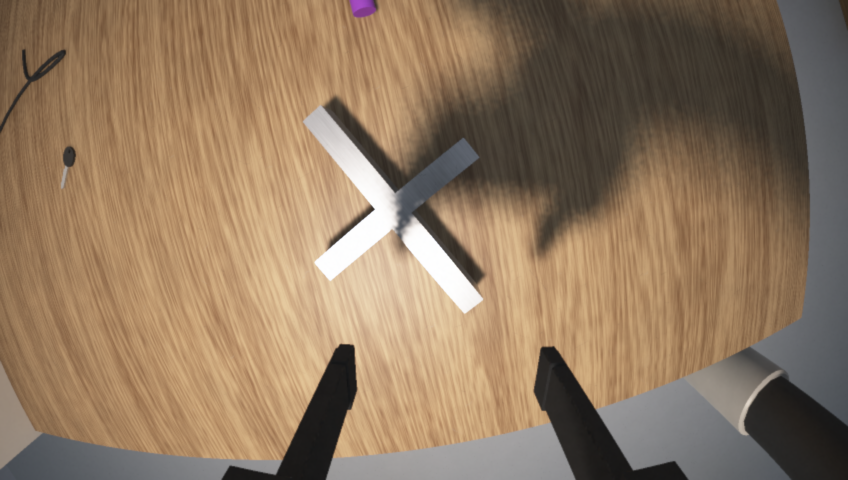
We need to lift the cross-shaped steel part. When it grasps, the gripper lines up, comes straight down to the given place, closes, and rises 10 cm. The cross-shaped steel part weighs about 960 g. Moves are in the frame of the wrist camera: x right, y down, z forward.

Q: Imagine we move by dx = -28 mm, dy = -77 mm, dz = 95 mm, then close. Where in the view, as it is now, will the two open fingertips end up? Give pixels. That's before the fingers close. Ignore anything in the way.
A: (339, 207) and (457, 209)

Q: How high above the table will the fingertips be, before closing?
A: 11 mm

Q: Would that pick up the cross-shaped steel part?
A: Yes
